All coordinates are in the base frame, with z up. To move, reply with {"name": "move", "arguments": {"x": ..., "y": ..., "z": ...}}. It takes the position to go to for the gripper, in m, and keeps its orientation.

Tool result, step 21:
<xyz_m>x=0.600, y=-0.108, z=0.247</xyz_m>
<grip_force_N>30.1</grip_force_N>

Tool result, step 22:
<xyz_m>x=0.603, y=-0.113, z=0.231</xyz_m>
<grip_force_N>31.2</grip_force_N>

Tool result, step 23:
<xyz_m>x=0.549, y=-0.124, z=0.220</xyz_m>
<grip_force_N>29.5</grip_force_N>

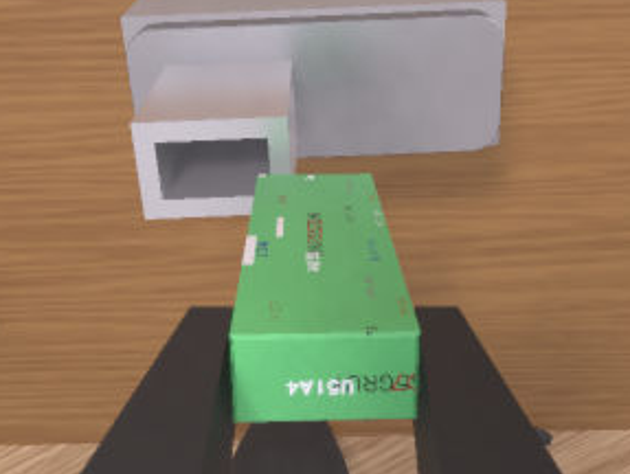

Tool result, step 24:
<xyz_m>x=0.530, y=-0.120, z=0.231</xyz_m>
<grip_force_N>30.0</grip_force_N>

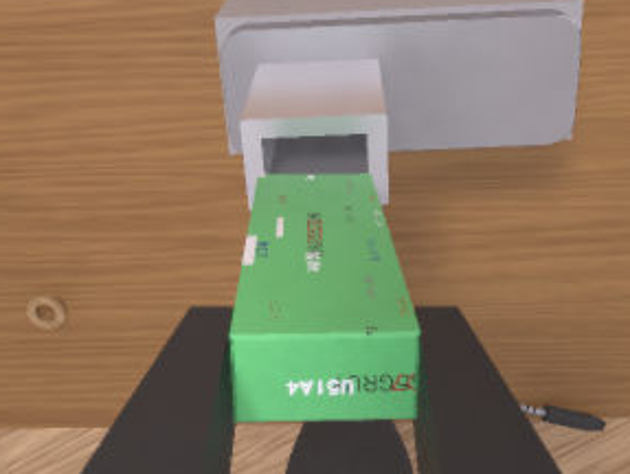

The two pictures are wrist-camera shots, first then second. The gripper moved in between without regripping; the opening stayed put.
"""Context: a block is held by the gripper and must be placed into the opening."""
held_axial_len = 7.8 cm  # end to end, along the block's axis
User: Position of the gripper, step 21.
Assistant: x=0.600, y=-0.108, z=0.247
